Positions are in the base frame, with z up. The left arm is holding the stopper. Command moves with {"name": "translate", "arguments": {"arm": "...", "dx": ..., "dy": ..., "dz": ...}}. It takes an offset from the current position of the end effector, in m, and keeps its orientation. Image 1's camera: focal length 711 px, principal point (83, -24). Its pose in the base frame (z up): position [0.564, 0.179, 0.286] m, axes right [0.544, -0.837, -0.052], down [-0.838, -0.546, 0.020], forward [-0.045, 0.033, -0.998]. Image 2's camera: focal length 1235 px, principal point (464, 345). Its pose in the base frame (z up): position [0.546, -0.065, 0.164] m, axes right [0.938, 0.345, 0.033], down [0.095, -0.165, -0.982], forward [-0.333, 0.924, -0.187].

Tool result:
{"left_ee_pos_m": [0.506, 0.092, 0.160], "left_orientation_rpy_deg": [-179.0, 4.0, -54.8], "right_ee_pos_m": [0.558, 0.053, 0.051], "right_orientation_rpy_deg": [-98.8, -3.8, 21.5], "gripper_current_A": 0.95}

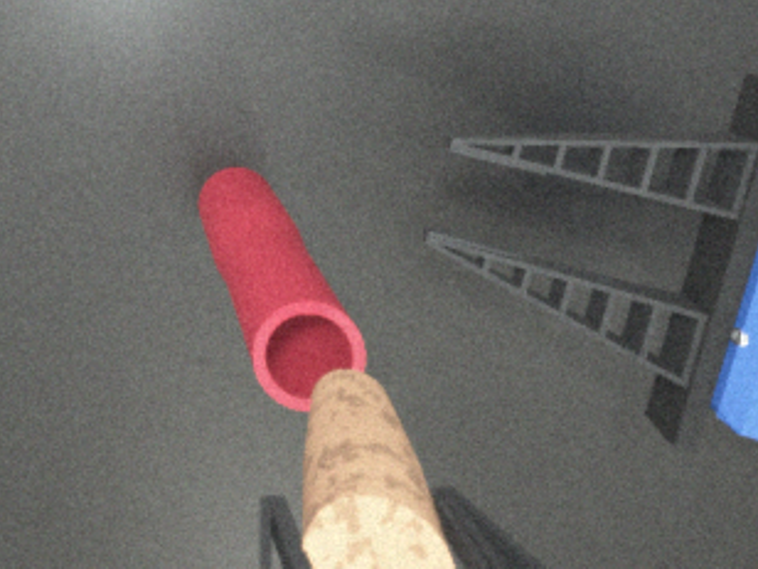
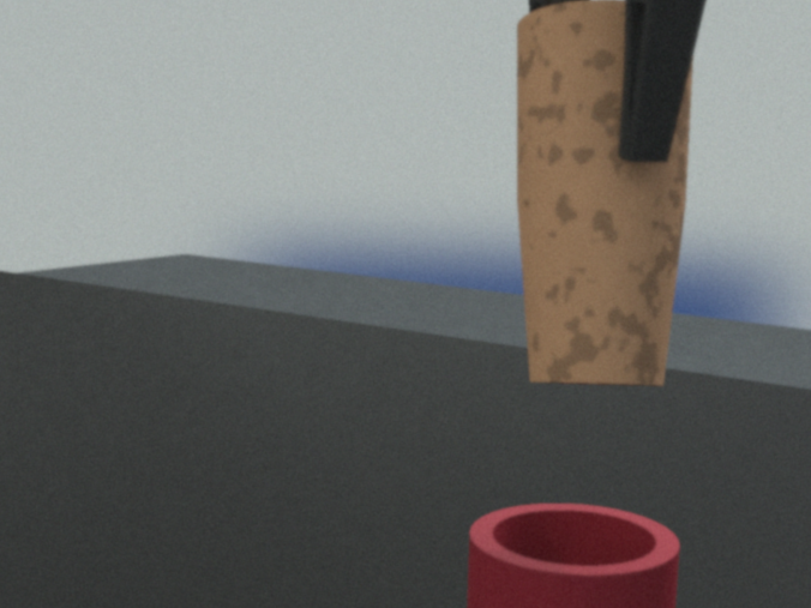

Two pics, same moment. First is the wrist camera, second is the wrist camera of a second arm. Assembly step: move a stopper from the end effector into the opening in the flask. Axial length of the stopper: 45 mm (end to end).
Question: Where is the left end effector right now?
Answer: [0.506, 0.092, 0.160]
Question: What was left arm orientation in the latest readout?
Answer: [-179.0, 4.0, -54.8]
